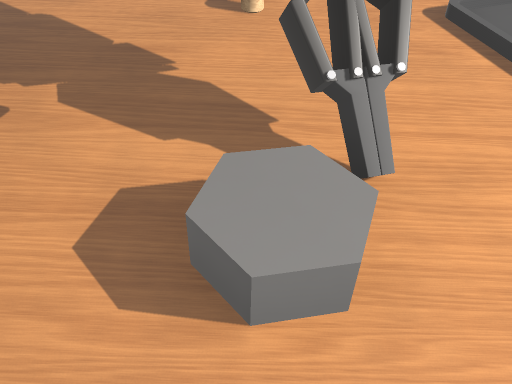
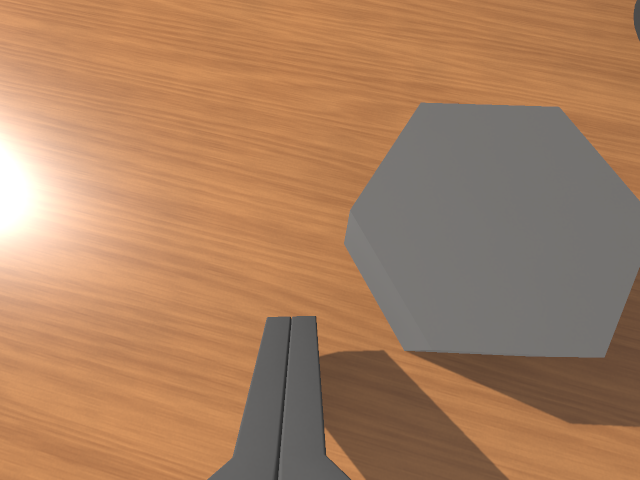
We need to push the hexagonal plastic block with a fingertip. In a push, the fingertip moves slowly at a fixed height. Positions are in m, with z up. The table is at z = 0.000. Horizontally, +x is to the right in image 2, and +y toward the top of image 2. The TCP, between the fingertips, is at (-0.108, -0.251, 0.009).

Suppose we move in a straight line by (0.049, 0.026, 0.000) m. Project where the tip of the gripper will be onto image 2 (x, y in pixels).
(432, 264)

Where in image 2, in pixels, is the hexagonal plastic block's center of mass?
(478, 234)

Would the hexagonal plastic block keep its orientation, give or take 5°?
Yes.

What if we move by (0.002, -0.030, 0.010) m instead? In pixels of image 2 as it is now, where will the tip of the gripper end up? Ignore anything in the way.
(294, 450)

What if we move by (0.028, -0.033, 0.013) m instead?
(390, 467)

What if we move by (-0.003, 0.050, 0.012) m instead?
(286, 189)

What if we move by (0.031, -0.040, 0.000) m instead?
(391, 478)

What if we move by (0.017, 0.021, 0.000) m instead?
(342, 277)

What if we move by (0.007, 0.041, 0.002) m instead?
(315, 222)

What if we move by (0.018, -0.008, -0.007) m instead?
(345, 367)
